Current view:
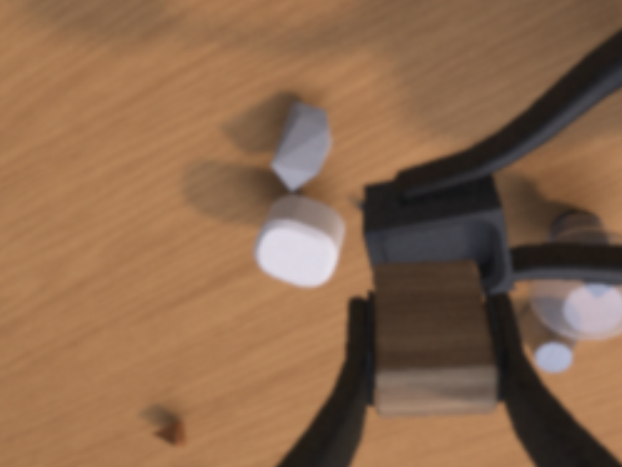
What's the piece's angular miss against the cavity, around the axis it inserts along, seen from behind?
9 degrees clockwise

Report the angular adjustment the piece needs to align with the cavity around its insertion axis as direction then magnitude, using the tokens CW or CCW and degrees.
CCW 9

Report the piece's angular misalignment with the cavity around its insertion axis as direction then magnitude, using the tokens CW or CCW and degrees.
CW 9

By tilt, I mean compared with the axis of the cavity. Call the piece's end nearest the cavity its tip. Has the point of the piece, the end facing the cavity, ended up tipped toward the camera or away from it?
Toward the camera

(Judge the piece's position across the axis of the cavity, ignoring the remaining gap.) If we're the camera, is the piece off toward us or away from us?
toward us

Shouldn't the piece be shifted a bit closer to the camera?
No

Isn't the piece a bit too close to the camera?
Yes

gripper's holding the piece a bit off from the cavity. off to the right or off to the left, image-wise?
to the left

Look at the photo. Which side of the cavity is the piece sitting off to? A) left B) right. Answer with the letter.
A

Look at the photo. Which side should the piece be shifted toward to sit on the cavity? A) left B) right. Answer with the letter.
B
